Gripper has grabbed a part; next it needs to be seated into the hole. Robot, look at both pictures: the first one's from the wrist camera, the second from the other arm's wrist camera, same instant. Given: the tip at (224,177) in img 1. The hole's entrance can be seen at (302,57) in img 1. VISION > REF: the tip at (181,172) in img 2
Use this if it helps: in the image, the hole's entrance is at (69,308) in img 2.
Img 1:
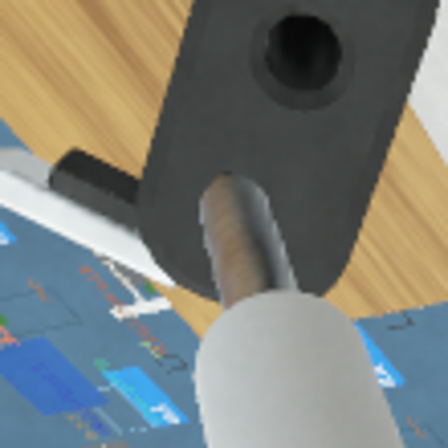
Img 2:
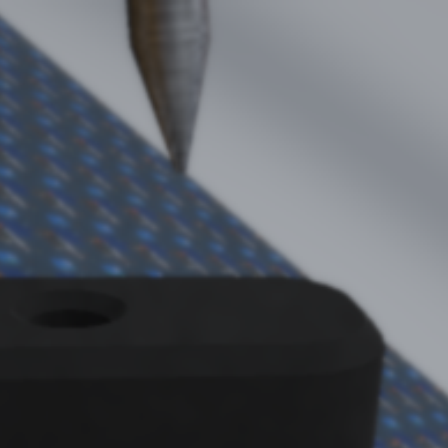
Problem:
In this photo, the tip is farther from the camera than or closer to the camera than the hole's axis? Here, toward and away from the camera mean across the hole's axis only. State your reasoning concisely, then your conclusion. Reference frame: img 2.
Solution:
Img 2: tip at (181,172), hole at (69,308)
Img 1: tip at (224,177), hole at (302,57)
Let g be the gap along the axis, d the offset away from img 2's camera, and s the offset to the right in img 2
s ≈ 7.1 mm
In img 2 it looks 8.2 mm out along the axis: 0.95 g + 0.32 d - 0.01 s = 8.2
In img 1 it looks -3.1 mm across the axis (right is positive): 0.99 d - 0.12 s = -3.1
Solving: g = 9.5 mm, d = -2.3 mm
Answer: closer

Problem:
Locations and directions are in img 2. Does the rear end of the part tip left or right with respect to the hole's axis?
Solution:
left

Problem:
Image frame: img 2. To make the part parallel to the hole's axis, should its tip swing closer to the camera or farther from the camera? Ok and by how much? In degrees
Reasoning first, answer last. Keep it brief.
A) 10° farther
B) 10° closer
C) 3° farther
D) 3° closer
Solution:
If it were straight, the part would be seen about 77° from end-on
It's seen about 87° from end-on
Its rear end leans 87 - 77 = 10° farther from the camera, so its tip points closer to the camera
Answer: A

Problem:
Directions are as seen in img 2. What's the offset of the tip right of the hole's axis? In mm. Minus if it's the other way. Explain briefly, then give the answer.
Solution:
Tip at (181,172), hole at (69,308)
Gap along the axis ≈ 9.5 mm
Pushed straight in, it lands at (177,320)
Its miss has a component of 108.4 px right
Scale that way ≈ 15.16 px/mm
Offset = 108.4 / 15.16 = 7.2 mm
Answer: 7.2
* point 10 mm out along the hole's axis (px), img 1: (290,101)
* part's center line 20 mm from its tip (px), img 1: (254,278)
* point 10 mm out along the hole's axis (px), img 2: (65,154)
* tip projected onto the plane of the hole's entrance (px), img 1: (238,132)
